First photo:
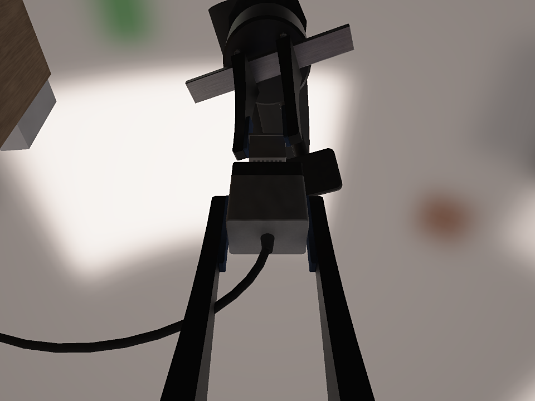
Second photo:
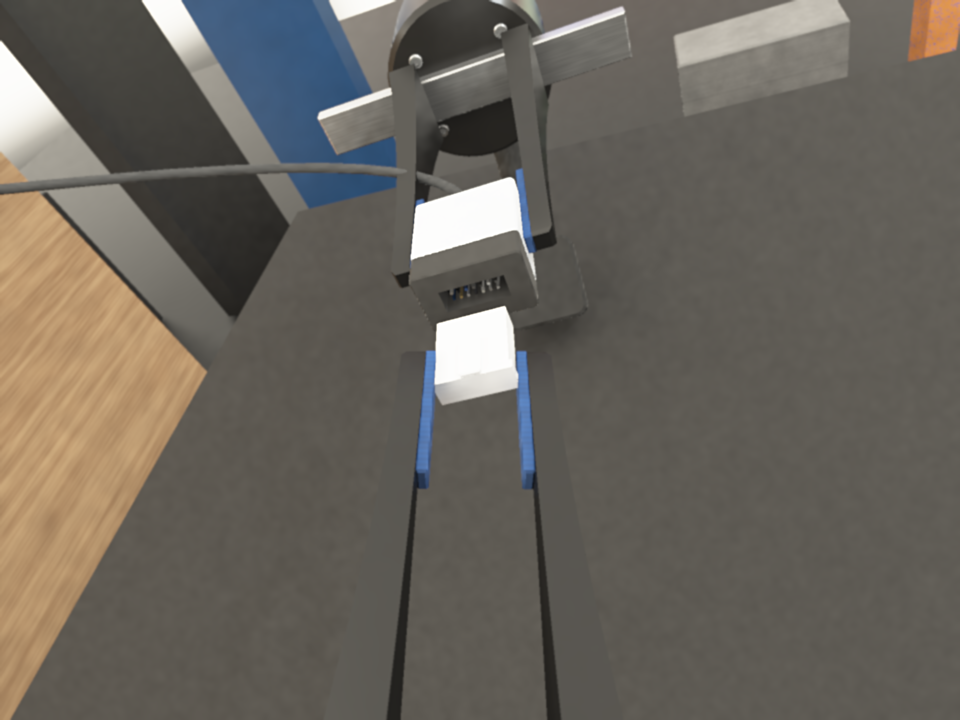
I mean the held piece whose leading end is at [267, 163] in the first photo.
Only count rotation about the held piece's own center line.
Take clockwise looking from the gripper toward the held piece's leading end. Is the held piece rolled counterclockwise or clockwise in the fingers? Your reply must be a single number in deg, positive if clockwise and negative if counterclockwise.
-19

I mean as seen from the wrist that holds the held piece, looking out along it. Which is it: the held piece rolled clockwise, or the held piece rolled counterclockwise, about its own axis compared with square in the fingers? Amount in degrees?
Counterclockwise, 19 degrees
